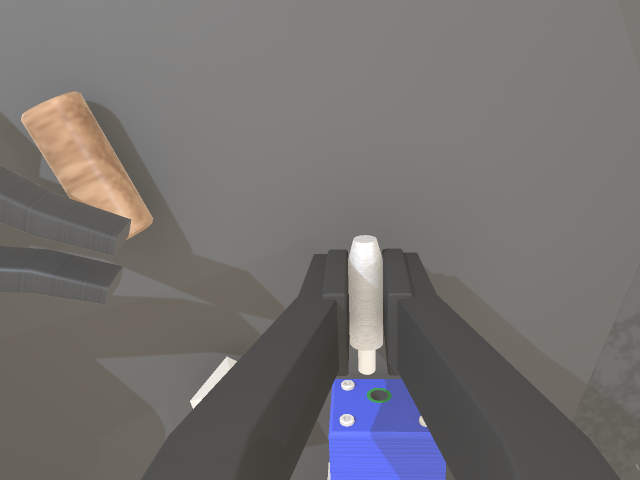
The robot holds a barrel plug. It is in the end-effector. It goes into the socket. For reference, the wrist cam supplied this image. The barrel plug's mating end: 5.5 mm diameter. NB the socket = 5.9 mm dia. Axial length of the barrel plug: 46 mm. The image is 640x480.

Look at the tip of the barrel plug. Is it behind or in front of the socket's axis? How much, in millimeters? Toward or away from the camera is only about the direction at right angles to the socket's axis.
0.5 mm in front
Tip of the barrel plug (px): x=367, y=371
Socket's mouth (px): x=379, y=395
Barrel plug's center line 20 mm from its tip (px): x=366, y=317
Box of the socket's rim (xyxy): [370, 390, 388, 400]
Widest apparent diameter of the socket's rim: 18 px
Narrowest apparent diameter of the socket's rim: 11 px
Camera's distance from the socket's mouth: 18.8 cm
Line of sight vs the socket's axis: 54°
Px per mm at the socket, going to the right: 3.0
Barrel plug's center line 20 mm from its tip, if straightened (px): x=366, y=317
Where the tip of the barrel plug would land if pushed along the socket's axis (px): x=367, y=396
